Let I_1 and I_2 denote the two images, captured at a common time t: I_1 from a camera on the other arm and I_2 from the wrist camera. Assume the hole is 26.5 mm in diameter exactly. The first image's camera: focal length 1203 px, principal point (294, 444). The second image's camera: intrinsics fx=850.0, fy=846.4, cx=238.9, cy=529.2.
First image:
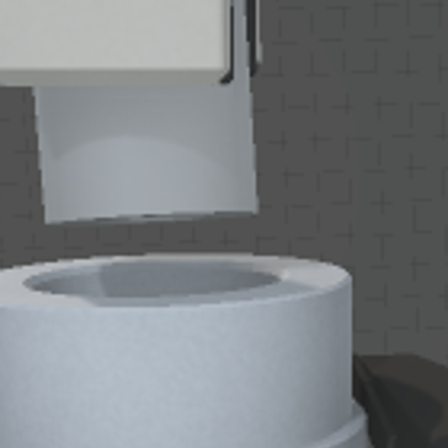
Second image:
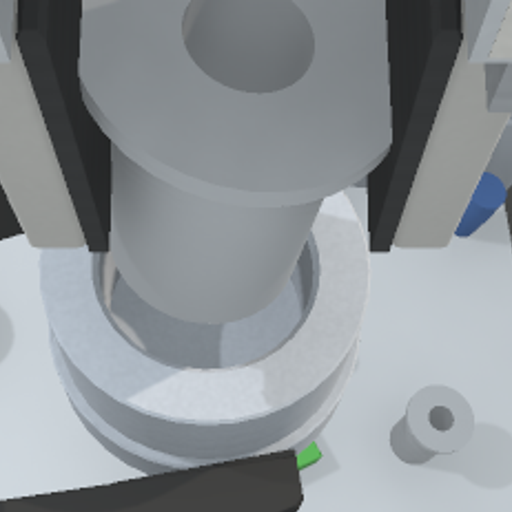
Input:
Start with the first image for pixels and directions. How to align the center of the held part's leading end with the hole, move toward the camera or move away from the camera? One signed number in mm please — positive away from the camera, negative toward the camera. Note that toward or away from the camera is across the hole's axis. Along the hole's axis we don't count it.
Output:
0.3

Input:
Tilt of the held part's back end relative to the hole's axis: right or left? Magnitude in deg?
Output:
left, 1 degree

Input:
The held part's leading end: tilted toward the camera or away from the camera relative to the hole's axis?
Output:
toward
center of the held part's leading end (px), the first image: (152, 219)
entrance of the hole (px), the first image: (157, 276)
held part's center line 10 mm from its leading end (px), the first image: (145, 120)
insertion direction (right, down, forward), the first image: [0.02, 0.96, 0.27]
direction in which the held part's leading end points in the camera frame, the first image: [0.06, 0.99, 0.15]
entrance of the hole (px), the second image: (206, 265)
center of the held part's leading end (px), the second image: (204, 237)
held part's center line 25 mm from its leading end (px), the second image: (240, 75)
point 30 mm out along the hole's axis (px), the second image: (209, 94)
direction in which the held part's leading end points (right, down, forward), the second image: [-0.17, 0.24, 0.96]
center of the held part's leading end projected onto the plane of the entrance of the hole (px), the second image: (203, 264)
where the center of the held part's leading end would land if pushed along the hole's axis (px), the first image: (155, 277)
